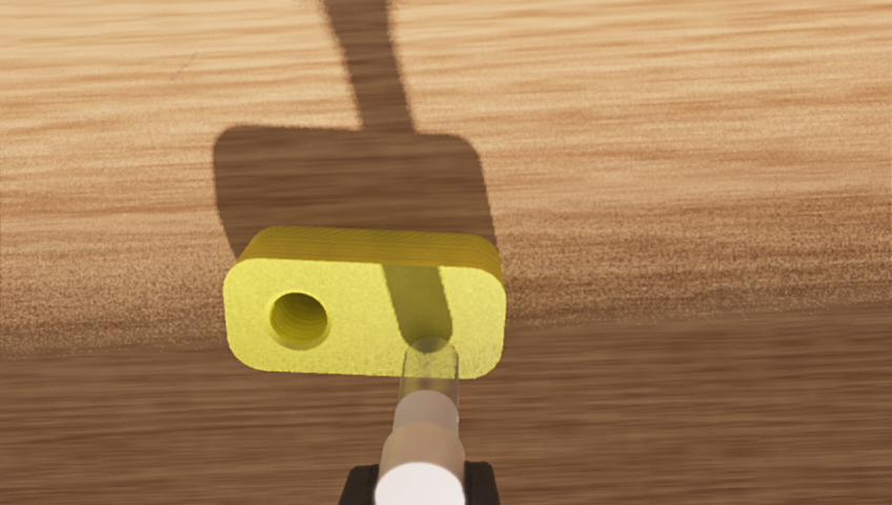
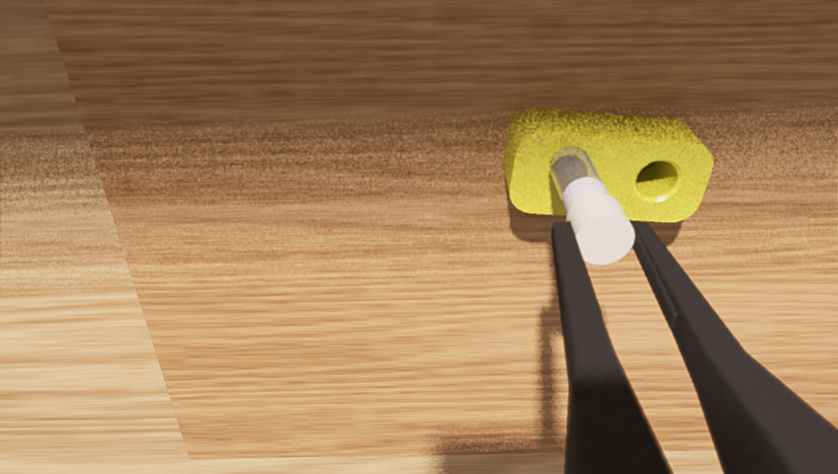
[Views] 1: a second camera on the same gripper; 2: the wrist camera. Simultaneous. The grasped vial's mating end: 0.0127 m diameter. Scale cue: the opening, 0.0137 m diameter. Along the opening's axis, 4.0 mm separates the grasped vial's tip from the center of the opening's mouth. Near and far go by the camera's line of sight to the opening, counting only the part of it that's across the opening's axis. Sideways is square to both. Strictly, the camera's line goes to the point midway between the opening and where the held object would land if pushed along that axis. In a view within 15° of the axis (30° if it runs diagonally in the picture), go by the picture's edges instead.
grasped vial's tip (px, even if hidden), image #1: [431, 358]
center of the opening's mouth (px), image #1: [297, 320]
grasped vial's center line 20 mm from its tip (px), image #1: [427, 410]
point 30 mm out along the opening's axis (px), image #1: [264, 395]
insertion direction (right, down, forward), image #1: [0.01, -0.39, 0.92]
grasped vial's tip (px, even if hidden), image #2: [569, 163]
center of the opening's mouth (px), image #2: [657, 181]
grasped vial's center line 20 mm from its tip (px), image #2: [583, 194]
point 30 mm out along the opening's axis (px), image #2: [689, 230]
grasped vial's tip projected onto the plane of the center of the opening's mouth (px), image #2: [566, 157]
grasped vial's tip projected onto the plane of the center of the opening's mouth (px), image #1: [432, 349]

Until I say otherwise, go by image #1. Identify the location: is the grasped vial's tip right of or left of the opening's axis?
right

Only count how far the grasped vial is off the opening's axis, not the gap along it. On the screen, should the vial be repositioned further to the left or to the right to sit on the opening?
It should be repositioned further to the left.

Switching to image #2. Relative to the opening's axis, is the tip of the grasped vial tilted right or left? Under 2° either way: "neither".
neither

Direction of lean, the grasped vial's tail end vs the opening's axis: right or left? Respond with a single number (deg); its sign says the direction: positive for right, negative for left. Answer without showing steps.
0.9
